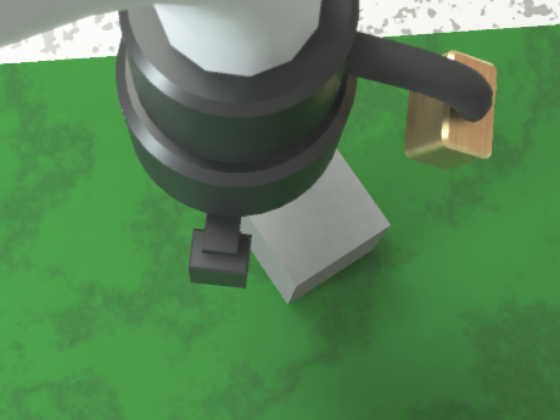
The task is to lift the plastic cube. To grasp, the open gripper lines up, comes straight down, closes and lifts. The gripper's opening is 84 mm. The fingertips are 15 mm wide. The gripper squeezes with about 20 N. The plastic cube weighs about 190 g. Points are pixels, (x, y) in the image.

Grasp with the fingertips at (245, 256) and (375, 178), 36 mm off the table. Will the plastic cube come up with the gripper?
Yes
